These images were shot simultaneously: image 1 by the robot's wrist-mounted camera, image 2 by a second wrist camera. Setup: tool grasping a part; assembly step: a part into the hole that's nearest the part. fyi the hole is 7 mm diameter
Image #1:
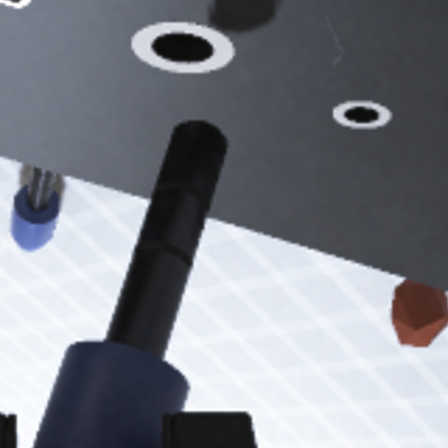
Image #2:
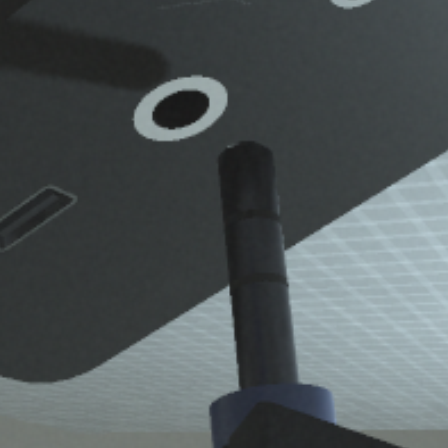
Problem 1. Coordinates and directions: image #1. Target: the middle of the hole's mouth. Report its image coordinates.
(182, 48)

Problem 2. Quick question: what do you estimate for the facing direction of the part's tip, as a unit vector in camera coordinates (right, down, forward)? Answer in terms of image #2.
[-0.11, -0.94, 0.33]

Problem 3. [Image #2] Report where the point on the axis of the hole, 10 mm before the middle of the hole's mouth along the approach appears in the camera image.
(207, 179)

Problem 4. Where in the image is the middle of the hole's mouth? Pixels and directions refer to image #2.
(180, 109)

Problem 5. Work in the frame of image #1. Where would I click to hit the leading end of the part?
(202, 132)

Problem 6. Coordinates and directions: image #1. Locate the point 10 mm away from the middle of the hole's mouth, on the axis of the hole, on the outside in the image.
(174, 128)

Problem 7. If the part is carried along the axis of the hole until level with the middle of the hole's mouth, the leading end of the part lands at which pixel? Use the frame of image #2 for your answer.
(222, 94)

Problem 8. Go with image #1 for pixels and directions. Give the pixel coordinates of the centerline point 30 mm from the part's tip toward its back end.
(126, 372)

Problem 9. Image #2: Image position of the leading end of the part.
(244, 150)

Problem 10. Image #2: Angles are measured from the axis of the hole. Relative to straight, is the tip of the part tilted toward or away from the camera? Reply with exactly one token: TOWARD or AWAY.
TOWARD

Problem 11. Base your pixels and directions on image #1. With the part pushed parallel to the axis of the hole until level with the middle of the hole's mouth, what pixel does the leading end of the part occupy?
(208, 68)

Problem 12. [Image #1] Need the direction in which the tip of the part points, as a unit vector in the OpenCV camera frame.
[0.29, -0.86, 0.41]

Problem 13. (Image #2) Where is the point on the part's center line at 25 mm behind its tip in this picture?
(266, 358)

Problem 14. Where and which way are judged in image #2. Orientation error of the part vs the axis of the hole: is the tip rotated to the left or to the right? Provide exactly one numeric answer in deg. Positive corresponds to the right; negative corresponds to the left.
14

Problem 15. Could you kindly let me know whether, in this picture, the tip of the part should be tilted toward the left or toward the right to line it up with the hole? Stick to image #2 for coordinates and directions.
The tip should be tilted toward the left.

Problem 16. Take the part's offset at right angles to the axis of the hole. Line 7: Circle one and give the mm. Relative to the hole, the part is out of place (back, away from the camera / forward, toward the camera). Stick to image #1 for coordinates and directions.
Back, away from the camera, 4.1 mm

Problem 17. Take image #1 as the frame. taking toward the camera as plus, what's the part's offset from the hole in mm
-4.1 mm

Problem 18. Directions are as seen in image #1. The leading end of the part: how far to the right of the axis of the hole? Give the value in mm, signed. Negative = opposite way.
3.0

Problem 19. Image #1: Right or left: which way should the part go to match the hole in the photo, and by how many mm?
Left, 3.0 mm

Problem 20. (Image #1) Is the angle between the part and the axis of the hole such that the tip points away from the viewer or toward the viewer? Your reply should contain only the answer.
Away
